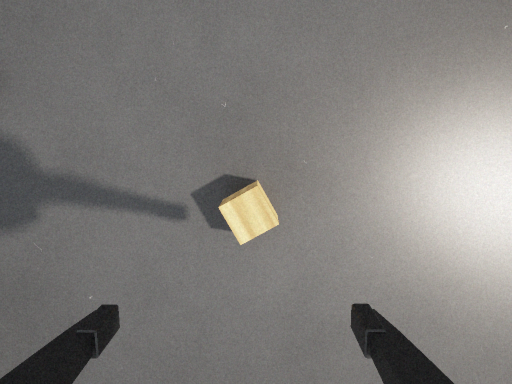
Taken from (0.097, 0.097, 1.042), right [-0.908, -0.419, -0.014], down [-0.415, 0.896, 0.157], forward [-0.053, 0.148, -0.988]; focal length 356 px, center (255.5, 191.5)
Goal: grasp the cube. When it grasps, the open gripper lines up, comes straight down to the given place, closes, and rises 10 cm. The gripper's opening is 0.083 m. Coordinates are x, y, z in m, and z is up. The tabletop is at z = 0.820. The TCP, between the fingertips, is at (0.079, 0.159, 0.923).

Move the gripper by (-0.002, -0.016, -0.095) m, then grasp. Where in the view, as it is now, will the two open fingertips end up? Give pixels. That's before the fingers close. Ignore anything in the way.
(192, 218) and (327, 217)

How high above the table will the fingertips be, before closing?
0.008 m

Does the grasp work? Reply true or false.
true
